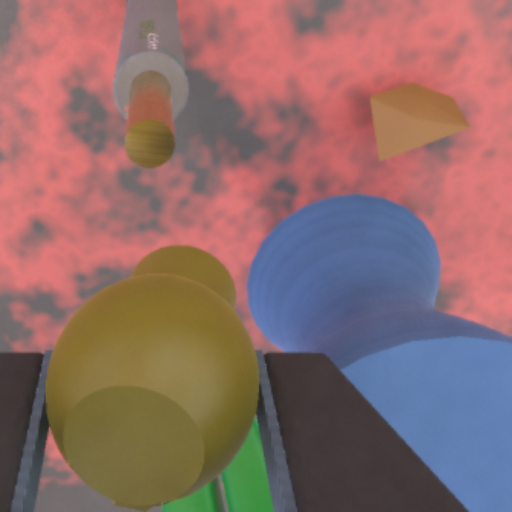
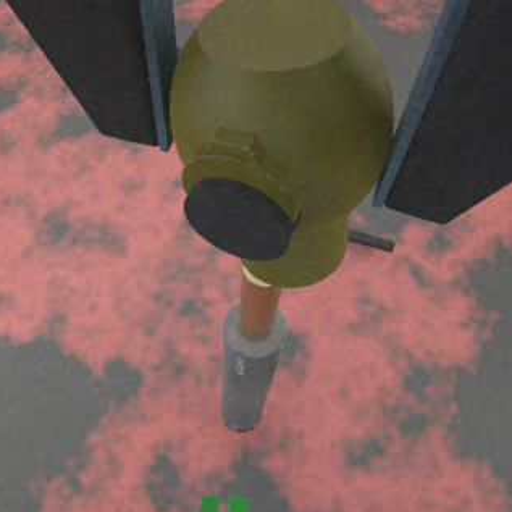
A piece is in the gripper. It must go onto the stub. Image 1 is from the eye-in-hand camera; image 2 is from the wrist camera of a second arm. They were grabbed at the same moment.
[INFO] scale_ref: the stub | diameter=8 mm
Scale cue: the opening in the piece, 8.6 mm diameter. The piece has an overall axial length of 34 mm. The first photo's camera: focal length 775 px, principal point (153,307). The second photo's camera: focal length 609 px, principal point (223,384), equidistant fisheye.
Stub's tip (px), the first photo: (149,144)
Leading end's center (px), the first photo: (182,295)
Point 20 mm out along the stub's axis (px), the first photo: (149,192)
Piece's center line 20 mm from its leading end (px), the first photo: (157,372)
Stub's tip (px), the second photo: (264,266)
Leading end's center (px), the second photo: (291,242)
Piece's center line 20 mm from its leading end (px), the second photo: (283,132)
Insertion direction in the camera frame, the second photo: [-0.01, 0.26, 0.97]
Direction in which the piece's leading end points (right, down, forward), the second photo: [0.13, 0.37, 0.92]
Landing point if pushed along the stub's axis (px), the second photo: (272,323)
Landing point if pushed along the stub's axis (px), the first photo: (176,205)
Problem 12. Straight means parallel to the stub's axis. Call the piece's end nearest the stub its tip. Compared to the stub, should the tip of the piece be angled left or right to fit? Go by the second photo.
Left.
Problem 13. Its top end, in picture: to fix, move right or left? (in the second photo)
right
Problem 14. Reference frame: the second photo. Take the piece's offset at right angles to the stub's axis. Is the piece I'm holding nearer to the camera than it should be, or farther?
It's nearer than it should be.
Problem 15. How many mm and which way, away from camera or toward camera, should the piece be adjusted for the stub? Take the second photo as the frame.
10.7 mm away from the camera.
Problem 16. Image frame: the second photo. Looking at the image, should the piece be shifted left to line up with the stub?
Yes
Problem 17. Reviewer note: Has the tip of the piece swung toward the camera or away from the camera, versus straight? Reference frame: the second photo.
The tip has swung 5° toward the camera.
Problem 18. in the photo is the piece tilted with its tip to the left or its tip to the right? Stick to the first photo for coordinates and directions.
right
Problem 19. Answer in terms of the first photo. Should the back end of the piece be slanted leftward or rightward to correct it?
It should be slanted rightward.
